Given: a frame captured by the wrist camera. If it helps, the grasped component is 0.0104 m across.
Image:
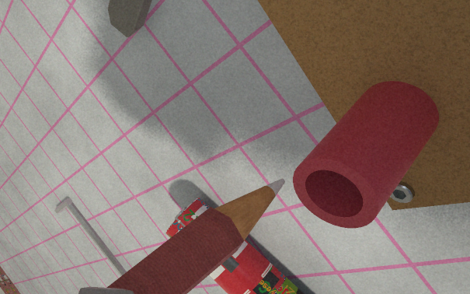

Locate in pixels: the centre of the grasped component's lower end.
(283, 180)

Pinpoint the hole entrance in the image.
(332, 193)

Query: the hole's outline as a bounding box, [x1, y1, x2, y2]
[305, 170, 362, 217]

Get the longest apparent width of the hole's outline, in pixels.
63

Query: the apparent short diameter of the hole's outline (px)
40

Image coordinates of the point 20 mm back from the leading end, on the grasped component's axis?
(218, 233)

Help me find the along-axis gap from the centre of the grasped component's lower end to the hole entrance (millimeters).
1

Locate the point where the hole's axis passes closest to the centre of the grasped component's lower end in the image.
(330, 197)

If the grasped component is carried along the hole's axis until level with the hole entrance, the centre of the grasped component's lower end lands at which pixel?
(286, 177)

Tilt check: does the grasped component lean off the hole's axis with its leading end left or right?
right

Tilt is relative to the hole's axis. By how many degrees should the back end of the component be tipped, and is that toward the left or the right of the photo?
7°, toward the right.

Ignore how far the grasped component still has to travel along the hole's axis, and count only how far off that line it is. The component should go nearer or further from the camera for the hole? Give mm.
Nearer, 4 mm.

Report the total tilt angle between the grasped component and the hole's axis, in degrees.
9
